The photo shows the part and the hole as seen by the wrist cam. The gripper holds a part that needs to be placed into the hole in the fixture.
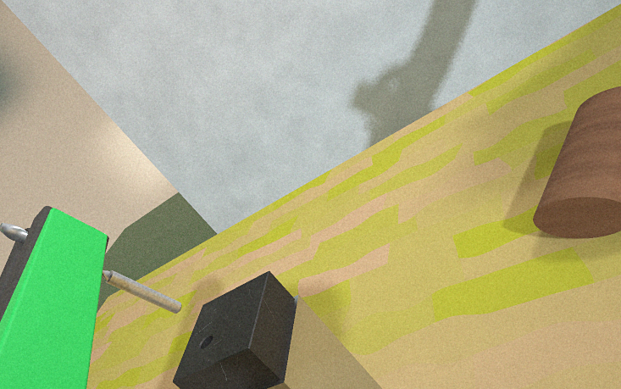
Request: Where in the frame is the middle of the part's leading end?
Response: (178, 308)

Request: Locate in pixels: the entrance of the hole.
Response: (206, 341)

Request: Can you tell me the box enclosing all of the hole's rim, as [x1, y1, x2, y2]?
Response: [199, 335, 212, 348]

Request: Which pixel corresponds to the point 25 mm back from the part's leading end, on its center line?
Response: (102, 273)

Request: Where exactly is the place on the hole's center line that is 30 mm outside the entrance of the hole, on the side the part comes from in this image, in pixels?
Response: (135, 275)

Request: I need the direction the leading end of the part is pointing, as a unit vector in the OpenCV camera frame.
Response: [0.72, 0.44, 0.54]

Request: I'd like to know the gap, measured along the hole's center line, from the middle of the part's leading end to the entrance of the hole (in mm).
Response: 13.2

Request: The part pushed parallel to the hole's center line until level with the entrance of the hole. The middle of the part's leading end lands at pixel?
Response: (207, 336)

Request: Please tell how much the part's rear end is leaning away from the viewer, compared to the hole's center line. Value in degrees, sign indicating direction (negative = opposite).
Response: -8

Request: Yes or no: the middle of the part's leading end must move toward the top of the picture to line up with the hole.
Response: No

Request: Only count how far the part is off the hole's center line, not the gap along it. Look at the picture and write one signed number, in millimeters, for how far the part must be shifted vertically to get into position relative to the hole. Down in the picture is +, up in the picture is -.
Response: +1.5 mm

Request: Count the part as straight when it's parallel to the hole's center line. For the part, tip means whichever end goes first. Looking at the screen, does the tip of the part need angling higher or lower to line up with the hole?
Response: Lower

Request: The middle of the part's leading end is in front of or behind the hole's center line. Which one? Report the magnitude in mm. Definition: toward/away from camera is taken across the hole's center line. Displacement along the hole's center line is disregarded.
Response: 1.7 mm behind

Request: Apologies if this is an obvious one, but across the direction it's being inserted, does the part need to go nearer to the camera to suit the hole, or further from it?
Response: nearer
